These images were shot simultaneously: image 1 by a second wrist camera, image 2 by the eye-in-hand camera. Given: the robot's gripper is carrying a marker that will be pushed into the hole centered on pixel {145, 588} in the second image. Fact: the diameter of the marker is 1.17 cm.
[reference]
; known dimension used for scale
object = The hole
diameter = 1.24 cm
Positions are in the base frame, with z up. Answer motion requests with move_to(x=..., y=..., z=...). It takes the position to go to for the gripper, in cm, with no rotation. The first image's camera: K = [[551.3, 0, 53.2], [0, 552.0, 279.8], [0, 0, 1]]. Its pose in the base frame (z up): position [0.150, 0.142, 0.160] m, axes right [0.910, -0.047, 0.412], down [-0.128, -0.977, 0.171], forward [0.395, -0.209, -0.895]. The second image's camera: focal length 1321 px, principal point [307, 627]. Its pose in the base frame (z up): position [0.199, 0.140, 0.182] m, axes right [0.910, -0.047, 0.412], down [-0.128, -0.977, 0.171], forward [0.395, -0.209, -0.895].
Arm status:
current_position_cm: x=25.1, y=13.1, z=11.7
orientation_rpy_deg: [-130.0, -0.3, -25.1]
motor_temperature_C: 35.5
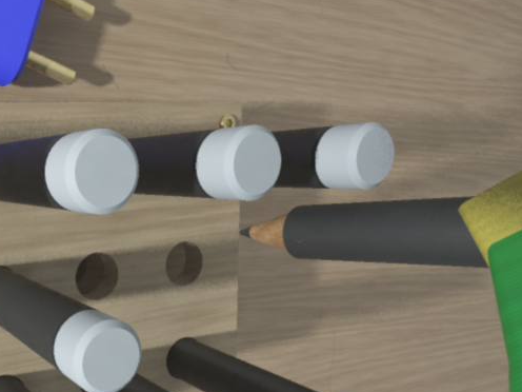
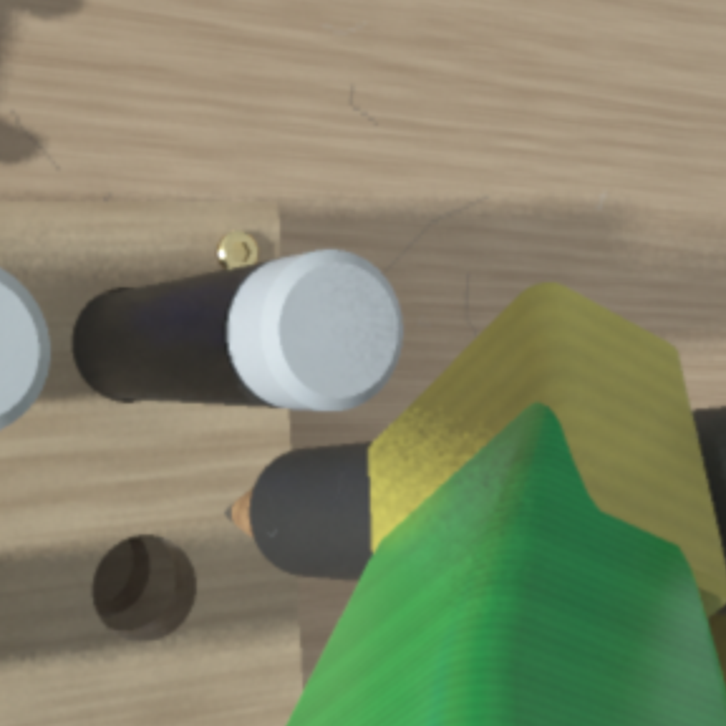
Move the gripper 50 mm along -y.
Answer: move_to(x=25.1, y=8.1, z=11.7)
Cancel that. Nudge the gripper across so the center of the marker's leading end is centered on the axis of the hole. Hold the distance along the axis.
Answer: move_to(x=24.6, y=12.1, z=11.7)
